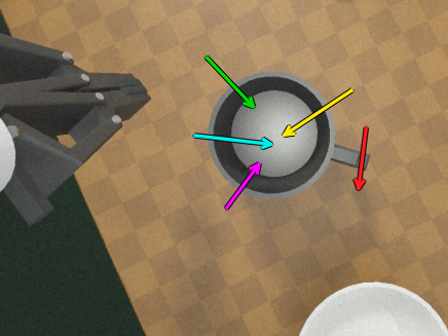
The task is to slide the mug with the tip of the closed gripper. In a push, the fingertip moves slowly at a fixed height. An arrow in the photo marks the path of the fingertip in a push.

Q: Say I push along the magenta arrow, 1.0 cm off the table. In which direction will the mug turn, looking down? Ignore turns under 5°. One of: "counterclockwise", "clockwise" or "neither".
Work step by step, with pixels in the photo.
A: The push goes from [226, 208] to [258, 164].
In the photo, it goes mostly up.
The center of mass is at [280, 135].
The push's line passes through the center of mass.
Pushing up, through the center of mass, slides it with almost no turn.
Answer: neither
